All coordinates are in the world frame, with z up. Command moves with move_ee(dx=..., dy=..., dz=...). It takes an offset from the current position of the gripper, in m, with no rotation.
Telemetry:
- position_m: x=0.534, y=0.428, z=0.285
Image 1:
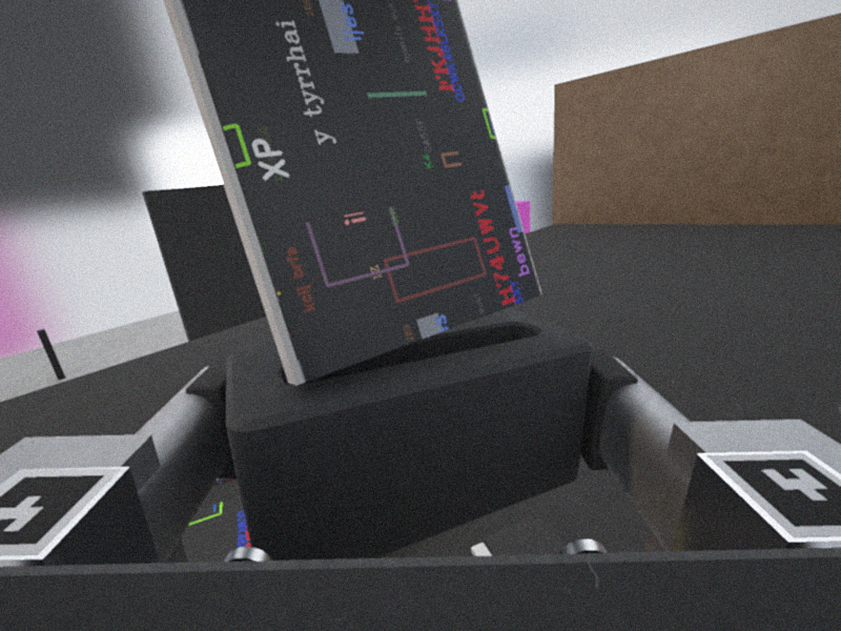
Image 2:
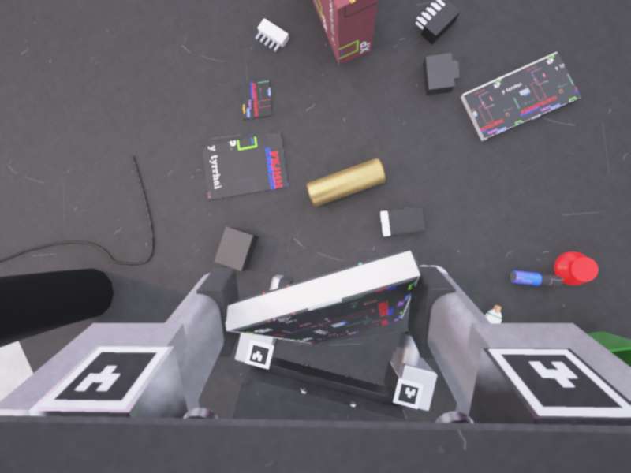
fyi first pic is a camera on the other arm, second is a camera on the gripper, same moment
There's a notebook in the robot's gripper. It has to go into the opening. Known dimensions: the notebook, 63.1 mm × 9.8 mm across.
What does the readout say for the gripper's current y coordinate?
0.428
